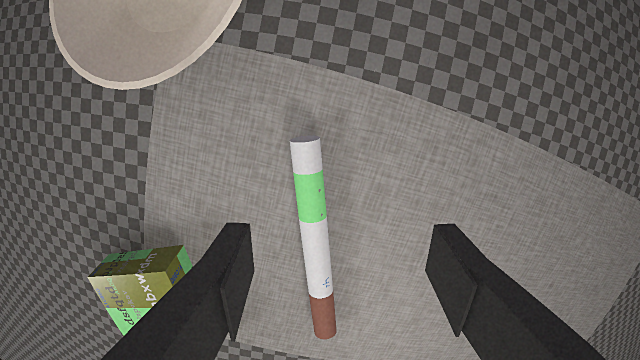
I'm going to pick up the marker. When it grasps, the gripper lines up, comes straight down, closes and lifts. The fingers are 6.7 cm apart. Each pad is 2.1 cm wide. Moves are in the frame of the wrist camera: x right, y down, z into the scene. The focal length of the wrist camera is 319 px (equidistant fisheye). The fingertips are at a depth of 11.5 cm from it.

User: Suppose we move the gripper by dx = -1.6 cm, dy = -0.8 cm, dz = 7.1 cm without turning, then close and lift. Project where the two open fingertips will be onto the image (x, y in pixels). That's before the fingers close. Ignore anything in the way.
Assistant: (250, 209) and (363, 211)

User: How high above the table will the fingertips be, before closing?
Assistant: 0.3 cm

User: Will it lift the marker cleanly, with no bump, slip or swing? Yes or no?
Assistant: Yes
